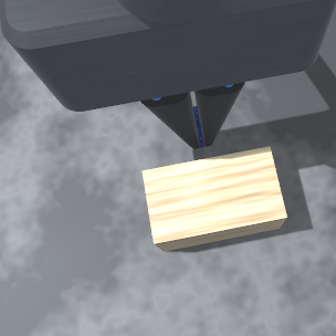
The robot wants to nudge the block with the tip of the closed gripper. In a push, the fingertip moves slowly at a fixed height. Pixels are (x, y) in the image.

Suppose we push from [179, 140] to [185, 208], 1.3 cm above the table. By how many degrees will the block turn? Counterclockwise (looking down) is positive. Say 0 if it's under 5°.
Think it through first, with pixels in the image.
In the image, it goes mostly down.
The center of mass is at [214, 201].
The push's line passes left of the center of mass.
Pushing down, left of the center of mass, turns it counterclockwise.
Answer: 29
